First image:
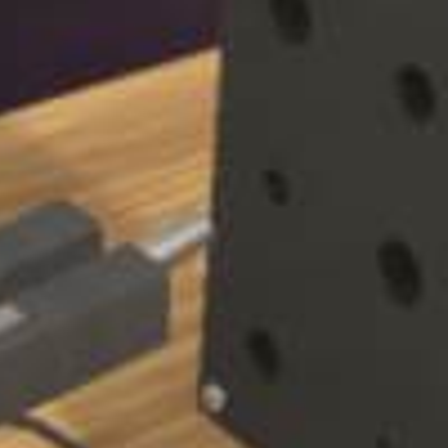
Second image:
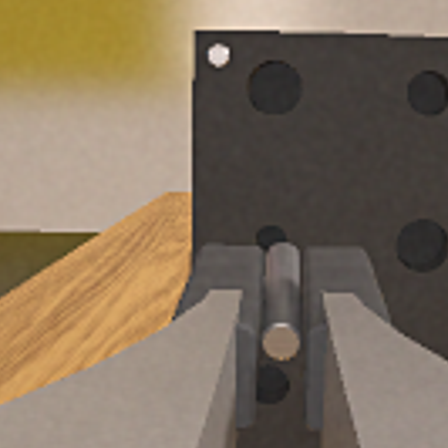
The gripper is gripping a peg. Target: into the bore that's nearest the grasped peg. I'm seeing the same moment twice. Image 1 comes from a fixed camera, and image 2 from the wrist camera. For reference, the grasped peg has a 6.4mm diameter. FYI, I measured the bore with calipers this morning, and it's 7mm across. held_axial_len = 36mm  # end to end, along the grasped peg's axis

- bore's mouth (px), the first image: (275, 187)
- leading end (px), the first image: (203, 225)
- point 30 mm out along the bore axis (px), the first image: (131, 236)
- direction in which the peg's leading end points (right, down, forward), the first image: [0.73, -0.35, 0.58]
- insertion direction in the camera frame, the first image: [0.76, -0.16, 0.63]
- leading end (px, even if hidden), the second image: (283, 257)
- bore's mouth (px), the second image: (271, 241)
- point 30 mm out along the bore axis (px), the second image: (260, 268)
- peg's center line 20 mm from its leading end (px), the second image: (282, 300)
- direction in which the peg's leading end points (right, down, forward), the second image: [0.02, -0.39, 0.92]
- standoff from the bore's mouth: 18 mm
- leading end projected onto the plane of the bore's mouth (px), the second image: (286, 242)
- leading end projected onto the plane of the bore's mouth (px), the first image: (287, 196)

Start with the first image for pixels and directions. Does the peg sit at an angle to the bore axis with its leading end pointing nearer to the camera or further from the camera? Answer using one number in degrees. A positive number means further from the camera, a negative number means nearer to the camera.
-5

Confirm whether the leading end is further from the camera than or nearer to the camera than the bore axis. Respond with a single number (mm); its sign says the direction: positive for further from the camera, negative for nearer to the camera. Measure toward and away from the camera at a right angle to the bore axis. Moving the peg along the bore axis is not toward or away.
-3

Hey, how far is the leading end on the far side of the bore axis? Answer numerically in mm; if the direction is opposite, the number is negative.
-3

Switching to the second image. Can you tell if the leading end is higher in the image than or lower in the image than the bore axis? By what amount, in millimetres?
0 mm
